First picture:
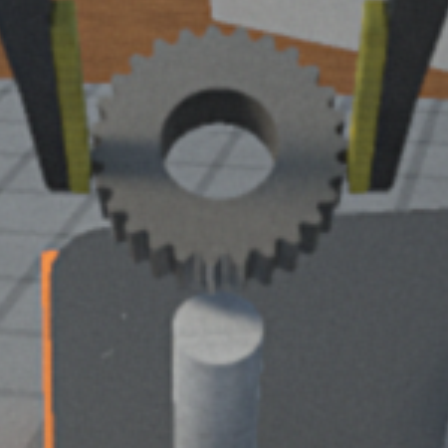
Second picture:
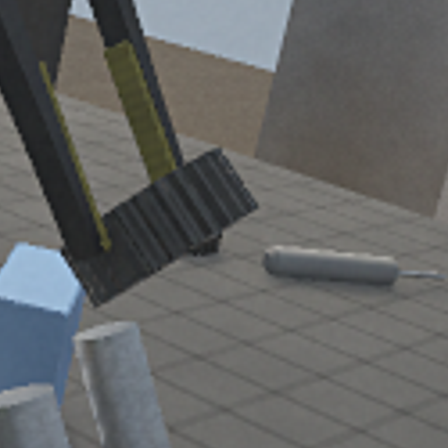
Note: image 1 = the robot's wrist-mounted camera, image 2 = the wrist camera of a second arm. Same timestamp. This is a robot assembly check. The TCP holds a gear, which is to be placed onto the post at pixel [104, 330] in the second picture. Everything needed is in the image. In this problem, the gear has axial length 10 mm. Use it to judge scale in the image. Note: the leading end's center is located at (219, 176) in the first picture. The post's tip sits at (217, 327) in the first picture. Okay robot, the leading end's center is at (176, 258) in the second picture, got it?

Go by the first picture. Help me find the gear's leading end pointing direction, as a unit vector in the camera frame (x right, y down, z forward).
[0.00, 0.34, 0.94]

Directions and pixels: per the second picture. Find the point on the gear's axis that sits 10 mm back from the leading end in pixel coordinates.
(139, 201)

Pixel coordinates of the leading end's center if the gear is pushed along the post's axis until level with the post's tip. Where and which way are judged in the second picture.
(192, 316)

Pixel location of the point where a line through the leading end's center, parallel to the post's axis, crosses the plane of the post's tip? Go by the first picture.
(218, 226)

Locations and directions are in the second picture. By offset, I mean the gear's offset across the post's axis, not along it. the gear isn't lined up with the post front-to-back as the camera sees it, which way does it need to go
back, away from the camera

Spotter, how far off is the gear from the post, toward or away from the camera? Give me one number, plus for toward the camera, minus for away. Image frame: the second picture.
+6 mm

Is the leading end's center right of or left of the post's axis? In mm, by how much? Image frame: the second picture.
13 mm right

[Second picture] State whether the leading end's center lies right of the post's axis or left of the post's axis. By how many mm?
13 mm right

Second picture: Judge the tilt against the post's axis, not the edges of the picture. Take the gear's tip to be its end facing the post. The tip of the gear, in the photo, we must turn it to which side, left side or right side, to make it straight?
left

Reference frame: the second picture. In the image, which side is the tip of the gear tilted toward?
Right

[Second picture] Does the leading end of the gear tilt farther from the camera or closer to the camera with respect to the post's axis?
closer

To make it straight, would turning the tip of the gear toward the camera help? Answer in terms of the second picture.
No

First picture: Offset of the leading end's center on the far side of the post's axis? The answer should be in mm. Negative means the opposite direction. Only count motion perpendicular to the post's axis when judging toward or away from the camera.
15

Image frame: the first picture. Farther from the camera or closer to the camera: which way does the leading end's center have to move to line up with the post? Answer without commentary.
closer
